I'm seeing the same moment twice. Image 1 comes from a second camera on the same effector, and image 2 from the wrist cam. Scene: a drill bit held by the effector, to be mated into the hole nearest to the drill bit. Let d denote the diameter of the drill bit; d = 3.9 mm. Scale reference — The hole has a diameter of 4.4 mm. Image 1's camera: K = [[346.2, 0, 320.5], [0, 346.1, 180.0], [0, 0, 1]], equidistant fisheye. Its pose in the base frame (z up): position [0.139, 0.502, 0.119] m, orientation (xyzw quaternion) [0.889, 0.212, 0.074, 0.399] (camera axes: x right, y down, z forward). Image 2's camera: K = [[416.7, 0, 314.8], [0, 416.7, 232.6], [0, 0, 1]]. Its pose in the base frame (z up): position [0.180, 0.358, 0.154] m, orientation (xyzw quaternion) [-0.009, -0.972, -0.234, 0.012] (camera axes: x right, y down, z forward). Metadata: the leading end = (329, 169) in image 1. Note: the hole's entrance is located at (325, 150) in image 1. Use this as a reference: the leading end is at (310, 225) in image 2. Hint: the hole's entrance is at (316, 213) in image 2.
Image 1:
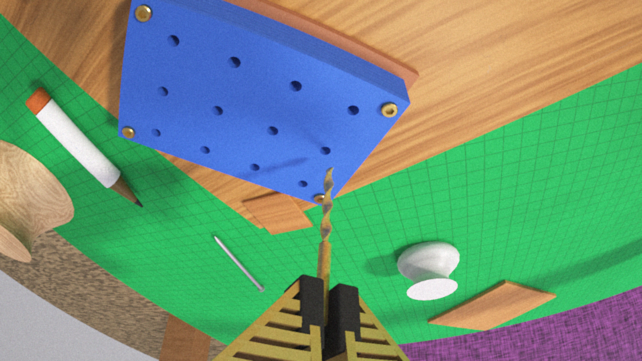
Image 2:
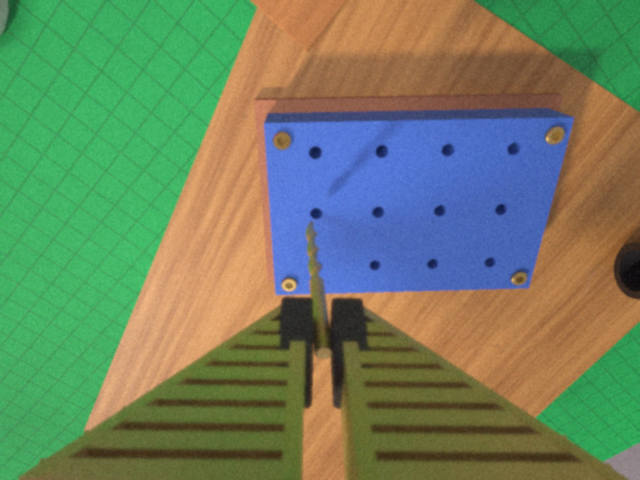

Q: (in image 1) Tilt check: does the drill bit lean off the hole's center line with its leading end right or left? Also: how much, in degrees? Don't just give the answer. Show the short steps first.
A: Leading end at (329, 169)
30 mm back along its center line: (325, 237)
If it were straight, that would be at (327, 238)
The difference has a component of 1.9 px left
At about 3.19 px/mm, that's 1.9 / 3.19 = 0.6 mm
Its rear end leans asin(0.6 / 30) = 1° that way, so its leading end points right
Answer: 1 deg right
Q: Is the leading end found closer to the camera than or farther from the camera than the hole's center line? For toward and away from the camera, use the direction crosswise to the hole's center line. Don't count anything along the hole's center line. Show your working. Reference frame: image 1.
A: Image 1: leading end at (329, 169), hole at (325, 150)
Image 2: leading end at (310, 225), hole at (316, 213)
Let g be the gap along the axis, d the offset away from image 1's camera, and s the offset to the right in image 1
s ≈ 1.9 mm
In image 1 it looks 6.9 mm out along the axis: 0.68 g + 0.73 d - 0.01 s = 6.9
In image 2 it looks 3.9 mm out along the axis: 0.41 g - 0.84 d + 0.34 s = 3.9
Solving: g = 9.4 mm, d = 0.7 mm
Answer: Farther
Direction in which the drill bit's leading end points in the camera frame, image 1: [0.06, -0.73, 0.69]
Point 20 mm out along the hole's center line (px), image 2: (318, 240)
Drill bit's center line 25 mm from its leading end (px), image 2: (314, 266)
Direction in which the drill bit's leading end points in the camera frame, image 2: [-0.05, -0.46, 0.88]
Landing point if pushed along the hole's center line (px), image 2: (310, 214)
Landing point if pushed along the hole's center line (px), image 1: (330, 152)
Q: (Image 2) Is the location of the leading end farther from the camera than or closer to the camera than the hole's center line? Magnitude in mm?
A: 0.0 mm
